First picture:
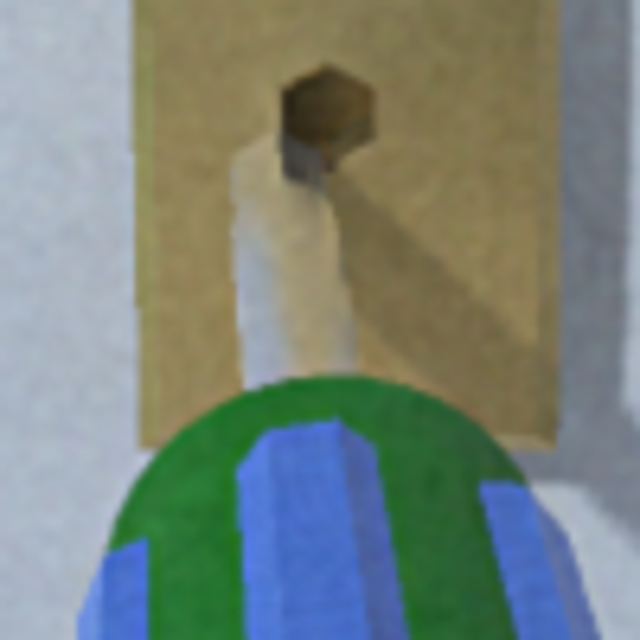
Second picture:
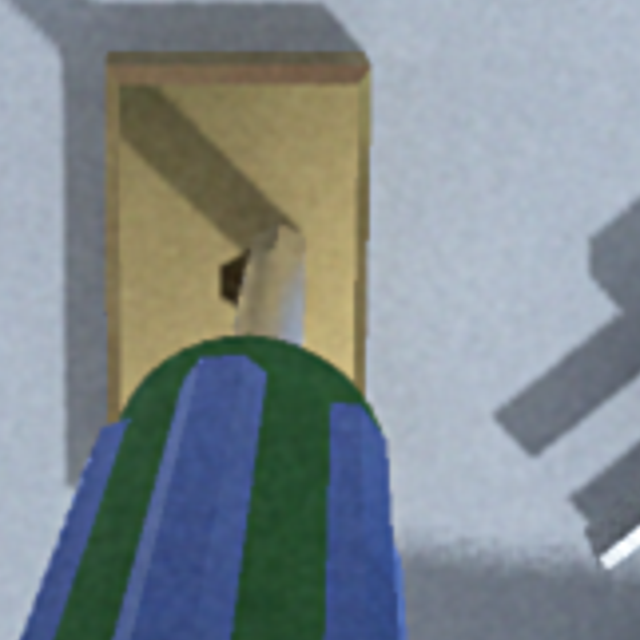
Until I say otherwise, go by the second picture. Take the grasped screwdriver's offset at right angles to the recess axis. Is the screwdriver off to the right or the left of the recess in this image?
The right
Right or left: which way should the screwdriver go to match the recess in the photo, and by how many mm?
Left, 3.6 mm
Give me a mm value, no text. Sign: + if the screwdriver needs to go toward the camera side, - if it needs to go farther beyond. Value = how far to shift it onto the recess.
-3.0
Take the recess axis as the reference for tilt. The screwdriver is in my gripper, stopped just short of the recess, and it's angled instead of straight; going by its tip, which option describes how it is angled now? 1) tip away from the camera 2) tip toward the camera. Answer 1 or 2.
1
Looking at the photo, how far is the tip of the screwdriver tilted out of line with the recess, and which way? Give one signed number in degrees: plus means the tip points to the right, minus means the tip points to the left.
5.4°
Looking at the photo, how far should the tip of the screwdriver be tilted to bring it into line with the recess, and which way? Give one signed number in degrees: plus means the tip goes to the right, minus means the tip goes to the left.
-5.4°
